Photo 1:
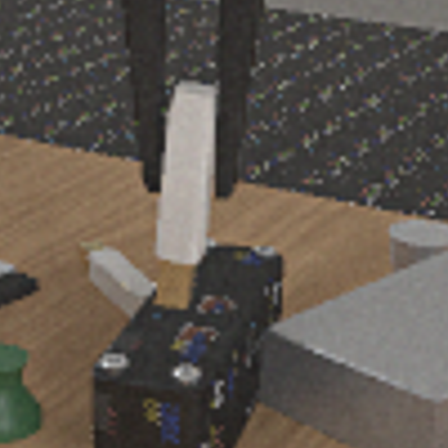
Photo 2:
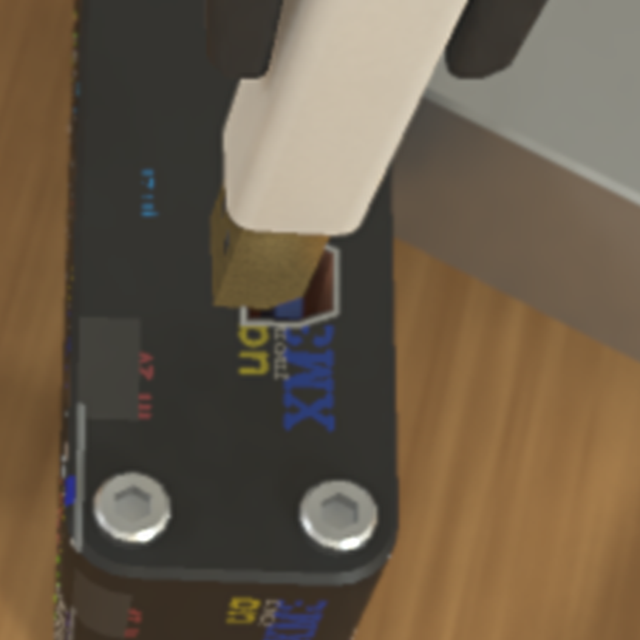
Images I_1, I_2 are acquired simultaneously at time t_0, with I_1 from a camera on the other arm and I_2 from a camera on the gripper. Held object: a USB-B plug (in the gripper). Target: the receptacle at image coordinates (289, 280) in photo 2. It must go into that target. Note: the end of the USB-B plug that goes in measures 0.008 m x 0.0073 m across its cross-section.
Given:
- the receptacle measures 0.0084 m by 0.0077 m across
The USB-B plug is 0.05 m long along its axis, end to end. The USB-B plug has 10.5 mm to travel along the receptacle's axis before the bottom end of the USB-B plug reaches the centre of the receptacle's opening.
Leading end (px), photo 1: (174, 301)
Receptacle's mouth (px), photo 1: (197, 334)
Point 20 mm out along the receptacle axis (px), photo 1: (199, 257)
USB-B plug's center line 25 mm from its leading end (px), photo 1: (185, 201)
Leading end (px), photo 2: (255, 266)
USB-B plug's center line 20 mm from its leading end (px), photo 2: (318, 112)
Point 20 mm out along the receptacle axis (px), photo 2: (327, 138)
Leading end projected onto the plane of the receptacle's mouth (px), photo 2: (239, 333)
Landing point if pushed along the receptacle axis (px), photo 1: (174, 341)
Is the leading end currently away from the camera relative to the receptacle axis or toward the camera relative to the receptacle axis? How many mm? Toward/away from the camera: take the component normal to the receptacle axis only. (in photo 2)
Toward, 6.2 mm
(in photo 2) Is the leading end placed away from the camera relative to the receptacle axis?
No
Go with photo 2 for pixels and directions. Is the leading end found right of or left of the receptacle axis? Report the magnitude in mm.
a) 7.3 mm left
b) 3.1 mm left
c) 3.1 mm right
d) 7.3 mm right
b
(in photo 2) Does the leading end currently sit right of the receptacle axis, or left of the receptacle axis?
Left
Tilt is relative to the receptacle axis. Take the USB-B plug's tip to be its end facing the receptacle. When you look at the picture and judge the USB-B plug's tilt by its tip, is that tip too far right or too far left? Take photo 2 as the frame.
The tip is too far left.
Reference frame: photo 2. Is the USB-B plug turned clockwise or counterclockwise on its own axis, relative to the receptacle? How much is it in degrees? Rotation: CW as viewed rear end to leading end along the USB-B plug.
Counterclockwise, 2.2 degrees
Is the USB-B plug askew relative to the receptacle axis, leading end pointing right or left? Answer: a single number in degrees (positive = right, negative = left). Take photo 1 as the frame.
-5.2
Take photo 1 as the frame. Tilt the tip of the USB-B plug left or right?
Right
